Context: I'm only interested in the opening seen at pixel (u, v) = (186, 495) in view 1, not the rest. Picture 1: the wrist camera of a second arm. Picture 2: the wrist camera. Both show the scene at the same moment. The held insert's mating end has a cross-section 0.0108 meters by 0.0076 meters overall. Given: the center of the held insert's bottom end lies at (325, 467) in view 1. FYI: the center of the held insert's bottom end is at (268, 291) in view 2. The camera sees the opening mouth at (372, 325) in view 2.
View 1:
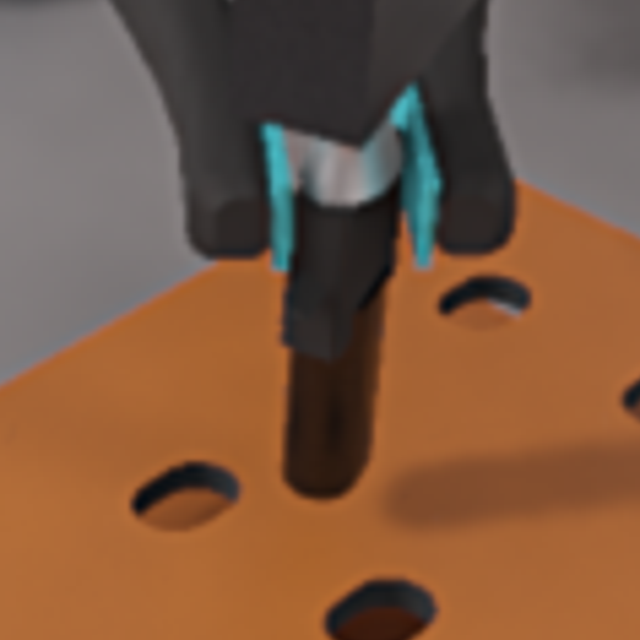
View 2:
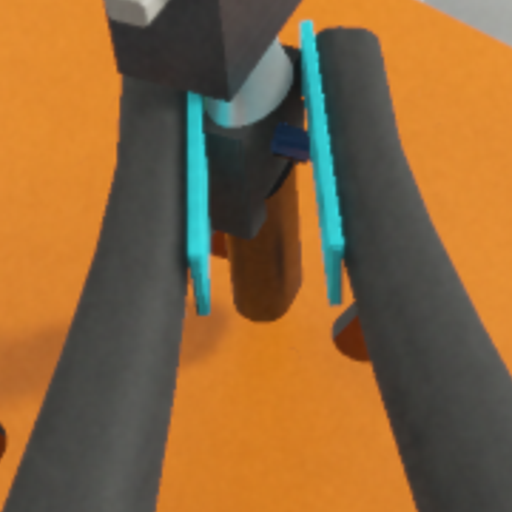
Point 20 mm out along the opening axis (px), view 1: (189, 329)
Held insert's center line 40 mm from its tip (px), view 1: (355, 114)
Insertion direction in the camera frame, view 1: [-0.05, 0.82, 0.57]
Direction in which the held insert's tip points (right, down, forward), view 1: [-0.07, 0.80, 0.59]
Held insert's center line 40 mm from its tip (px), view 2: (246, 48)
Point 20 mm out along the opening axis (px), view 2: (376, 226)
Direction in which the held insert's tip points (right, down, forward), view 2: [0.06, 0.74, 0.67]
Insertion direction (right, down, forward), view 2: [0.05, 0.72, 0.69]
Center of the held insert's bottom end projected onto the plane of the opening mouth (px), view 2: (270, 315)
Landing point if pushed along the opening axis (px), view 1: (323, 510)

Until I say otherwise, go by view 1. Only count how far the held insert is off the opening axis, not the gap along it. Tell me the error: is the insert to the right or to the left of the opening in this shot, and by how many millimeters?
To the right, 13 millimeters

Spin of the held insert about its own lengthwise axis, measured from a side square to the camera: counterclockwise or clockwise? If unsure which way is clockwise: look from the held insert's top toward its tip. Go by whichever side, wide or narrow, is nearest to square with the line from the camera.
Clockwise

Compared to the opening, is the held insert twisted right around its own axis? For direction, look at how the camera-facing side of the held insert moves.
Yes

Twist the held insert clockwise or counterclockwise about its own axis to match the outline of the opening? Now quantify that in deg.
Clockwise, 19°

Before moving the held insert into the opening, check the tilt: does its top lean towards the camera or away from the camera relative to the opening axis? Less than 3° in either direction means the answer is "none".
none

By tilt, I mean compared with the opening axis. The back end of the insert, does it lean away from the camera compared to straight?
No

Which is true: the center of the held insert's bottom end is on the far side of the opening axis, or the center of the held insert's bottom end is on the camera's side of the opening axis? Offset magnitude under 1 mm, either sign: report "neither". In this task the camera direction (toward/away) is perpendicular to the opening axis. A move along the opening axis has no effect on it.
Camera's side

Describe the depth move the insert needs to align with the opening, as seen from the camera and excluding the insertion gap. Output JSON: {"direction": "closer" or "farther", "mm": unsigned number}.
{"direction": "farther", "mm": 1}

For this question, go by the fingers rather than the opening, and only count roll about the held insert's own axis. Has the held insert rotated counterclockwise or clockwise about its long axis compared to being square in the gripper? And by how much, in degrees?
Clockwise, 28°
